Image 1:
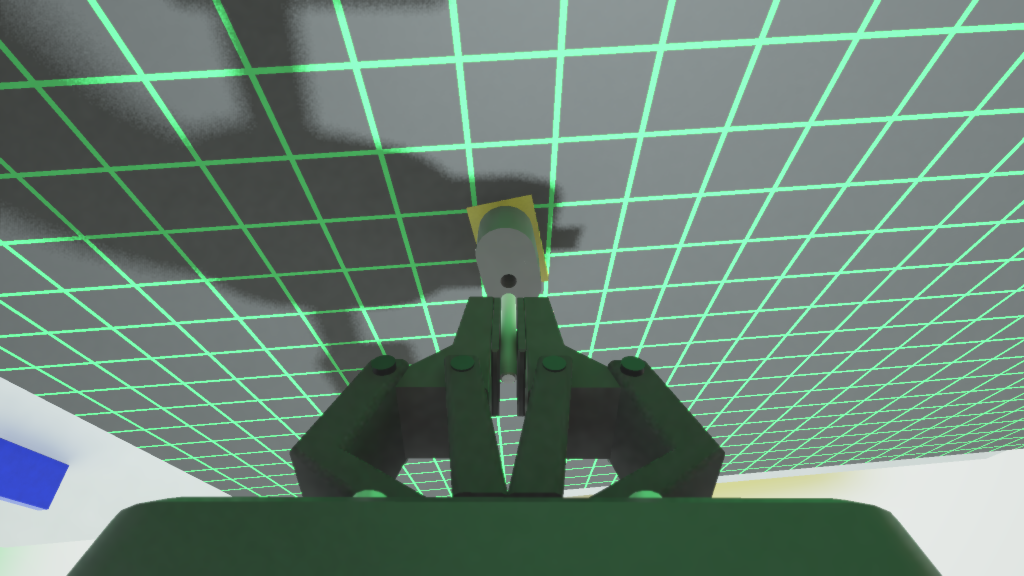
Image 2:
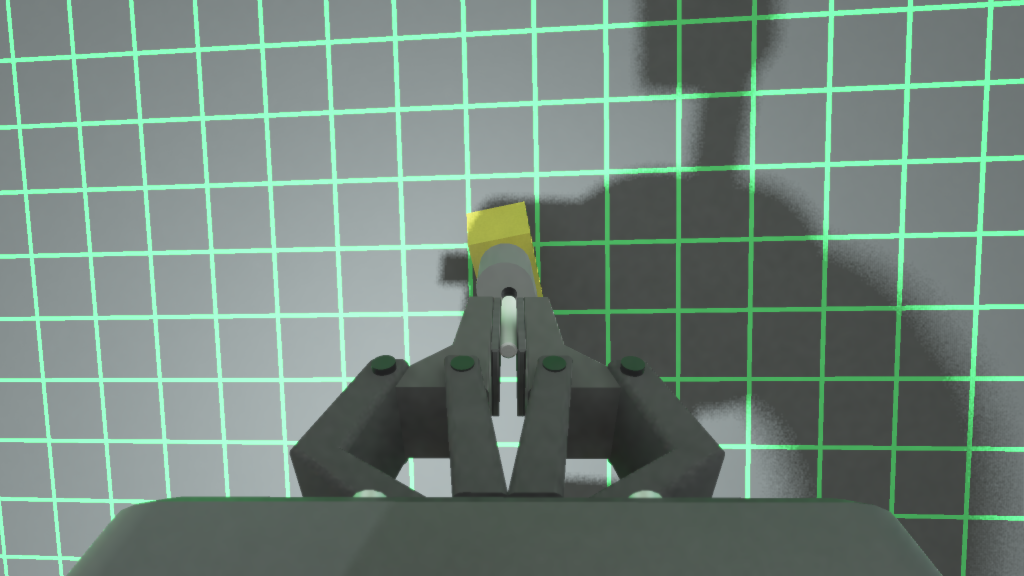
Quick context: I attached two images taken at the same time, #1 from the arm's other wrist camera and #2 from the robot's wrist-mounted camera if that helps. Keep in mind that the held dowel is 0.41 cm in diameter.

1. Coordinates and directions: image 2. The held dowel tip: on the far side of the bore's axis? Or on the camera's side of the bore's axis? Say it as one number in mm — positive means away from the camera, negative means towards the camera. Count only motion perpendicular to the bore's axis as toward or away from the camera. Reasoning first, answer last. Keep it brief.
Image 2: leading end at (509, 301), bore at (509, 294)
Image 1: leading end at (508, 297), bore at (508, 281)
Let g be the gap along the axis, d the offset away from image 2's camera, and s the offset to the right in image 2
s ≈ 0.0 mm
In image 2 it looks 2.2 mm out along the axis: 0.44 g + 0.9 d = 2.2
In image 1 it looks 4.9 mm out along the axis: 0.51 g - 0.86 d = 4.9
Solving: g = 7.5 mm, d = -1.2 mm
So: -1.2
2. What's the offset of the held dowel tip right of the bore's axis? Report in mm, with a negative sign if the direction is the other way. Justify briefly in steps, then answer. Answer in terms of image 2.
Leading end at (509, 301), bore at (509, 294)
Gap along the axis ≈ 7.5 mm
Pushed straight in, it lands at (509, 290)
Its miss has a component of 0.0 px left
Scale that way ≈ 3.27 px/mm
Offset = 0.0 / 3.27 = 0.0 mm
So: 0.0
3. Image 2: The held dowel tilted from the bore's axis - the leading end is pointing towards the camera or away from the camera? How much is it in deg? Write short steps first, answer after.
If it were straight, the held dowel would be seen about 27° from end-on
It's seen about 21° from end-on
Its tail end leans 27 - 21 = 6° towards the camera, so its leading end points away from the camera
So: Away, 6°
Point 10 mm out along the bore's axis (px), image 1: (508, 299)
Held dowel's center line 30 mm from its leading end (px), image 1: (508, 375)
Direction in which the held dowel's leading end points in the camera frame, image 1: [-0.01, -0.60, 0.80]
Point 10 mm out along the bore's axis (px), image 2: (509, 309)
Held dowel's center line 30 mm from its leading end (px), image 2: (508, 349)
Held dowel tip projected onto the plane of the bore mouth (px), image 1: (508, 284)
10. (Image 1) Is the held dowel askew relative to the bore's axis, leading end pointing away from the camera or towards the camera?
Towards
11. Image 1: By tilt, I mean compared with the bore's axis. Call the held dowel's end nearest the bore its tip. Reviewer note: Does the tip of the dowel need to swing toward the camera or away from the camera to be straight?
The tip needs to swing 5° away from the camera.
